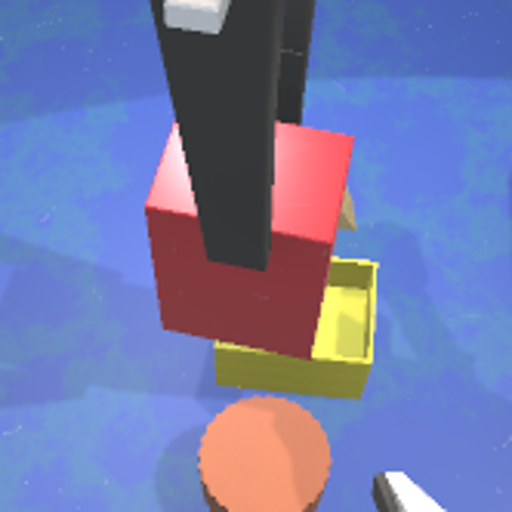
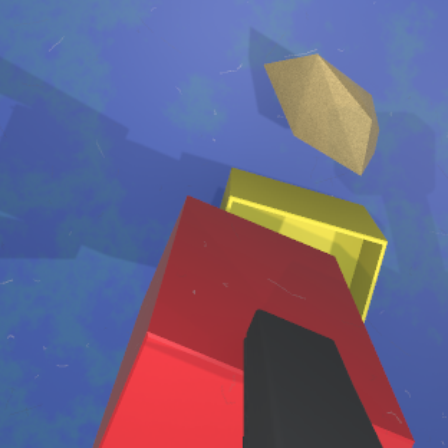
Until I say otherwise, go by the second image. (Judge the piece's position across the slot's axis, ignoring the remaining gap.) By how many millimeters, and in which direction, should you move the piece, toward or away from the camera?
4.2 mm away from the camera

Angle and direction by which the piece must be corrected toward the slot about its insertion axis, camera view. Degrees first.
6.5° counterclockwise

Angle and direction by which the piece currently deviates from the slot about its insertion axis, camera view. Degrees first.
6.5° clockwise

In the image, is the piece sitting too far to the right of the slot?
No

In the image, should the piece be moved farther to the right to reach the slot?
Yes

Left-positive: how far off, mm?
18.4 mm
